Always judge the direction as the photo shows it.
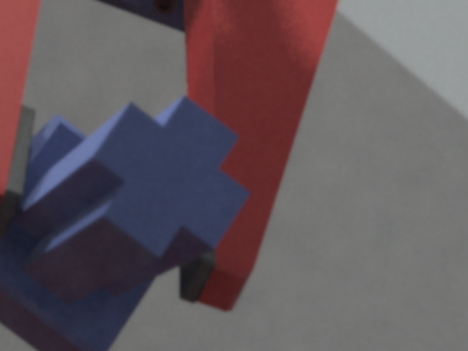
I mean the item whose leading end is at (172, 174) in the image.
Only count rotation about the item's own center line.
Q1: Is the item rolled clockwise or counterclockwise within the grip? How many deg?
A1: 18° clockwise
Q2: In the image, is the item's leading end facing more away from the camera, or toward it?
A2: toward
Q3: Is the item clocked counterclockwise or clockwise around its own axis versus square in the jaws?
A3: clockwise
